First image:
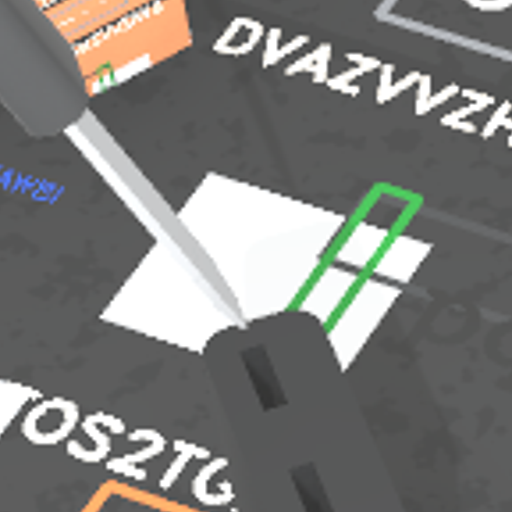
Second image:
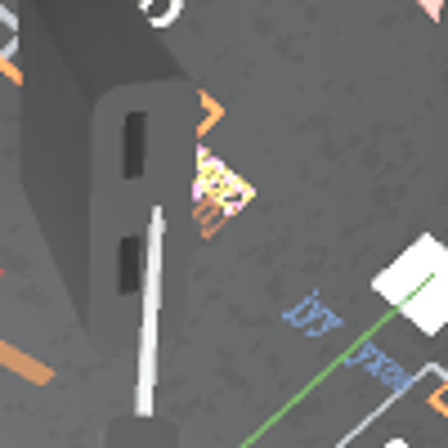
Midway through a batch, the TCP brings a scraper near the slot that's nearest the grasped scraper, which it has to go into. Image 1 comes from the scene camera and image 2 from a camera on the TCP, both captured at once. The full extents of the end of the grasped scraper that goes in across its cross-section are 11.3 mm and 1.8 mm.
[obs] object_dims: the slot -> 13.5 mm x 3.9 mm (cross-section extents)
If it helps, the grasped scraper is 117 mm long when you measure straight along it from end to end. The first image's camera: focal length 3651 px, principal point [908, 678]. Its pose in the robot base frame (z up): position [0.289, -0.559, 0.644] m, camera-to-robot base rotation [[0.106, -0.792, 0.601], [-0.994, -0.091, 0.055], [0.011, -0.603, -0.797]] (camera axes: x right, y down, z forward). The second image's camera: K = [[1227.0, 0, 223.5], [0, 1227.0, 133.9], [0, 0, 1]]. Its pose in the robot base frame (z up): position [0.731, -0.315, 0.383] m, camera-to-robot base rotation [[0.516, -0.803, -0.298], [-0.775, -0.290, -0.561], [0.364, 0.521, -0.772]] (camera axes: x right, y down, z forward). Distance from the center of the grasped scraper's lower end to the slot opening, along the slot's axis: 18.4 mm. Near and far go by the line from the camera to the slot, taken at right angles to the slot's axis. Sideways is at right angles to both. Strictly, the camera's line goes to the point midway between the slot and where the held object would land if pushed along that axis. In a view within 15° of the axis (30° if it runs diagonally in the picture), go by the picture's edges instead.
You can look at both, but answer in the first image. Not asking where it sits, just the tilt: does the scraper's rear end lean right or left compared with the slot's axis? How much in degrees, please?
21.3° left

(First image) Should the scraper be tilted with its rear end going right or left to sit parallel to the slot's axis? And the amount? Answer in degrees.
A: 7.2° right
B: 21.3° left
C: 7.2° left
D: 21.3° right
D

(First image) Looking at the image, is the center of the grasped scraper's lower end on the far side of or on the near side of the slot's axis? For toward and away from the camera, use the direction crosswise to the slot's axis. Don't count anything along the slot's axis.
Near side

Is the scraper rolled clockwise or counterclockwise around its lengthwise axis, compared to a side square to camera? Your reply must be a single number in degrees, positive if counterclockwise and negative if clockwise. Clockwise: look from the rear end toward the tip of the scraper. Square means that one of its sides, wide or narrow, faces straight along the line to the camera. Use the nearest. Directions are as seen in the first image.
-14.9

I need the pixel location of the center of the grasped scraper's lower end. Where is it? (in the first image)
[240, 314]

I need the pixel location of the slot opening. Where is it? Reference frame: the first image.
[263, 377]

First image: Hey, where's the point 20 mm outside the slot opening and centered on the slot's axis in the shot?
[246, 289]

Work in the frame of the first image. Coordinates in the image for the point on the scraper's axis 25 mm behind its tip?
[156, 215]

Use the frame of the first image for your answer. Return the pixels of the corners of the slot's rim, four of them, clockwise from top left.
[239, 351], [263, 344], [288, 403], [264, 411]

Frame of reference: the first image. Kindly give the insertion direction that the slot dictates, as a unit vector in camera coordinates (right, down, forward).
[-0.01, 0.60, 0.80]

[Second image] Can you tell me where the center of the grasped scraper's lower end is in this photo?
[156, 223]

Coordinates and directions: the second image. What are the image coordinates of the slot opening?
[134, 145]

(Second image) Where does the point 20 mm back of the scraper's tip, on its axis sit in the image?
[151, 298]

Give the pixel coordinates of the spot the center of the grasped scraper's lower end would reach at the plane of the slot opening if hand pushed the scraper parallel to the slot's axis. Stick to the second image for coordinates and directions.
[121, 162]

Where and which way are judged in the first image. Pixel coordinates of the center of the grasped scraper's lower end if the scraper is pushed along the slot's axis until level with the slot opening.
[255, 394]

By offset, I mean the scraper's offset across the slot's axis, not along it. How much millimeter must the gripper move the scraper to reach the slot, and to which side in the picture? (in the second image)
3.3 mm to the right

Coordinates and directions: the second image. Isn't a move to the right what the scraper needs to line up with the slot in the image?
Yes
